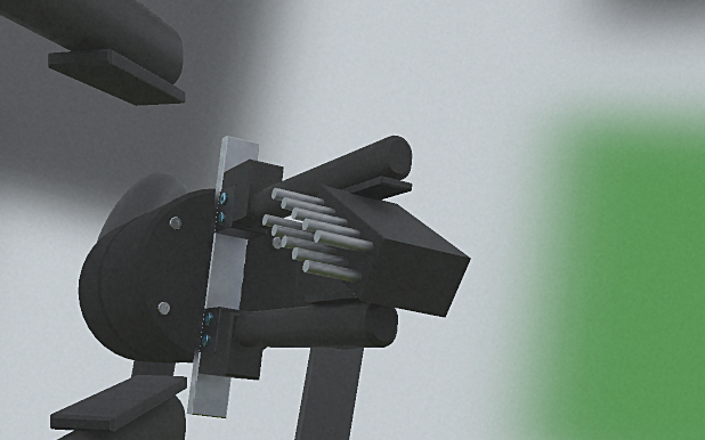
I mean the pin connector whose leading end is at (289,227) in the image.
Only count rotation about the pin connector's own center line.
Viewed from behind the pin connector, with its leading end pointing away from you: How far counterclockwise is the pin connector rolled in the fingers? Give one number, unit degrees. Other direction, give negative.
29
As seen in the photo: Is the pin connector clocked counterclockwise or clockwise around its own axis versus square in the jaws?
clockwise
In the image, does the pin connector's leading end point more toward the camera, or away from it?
toward
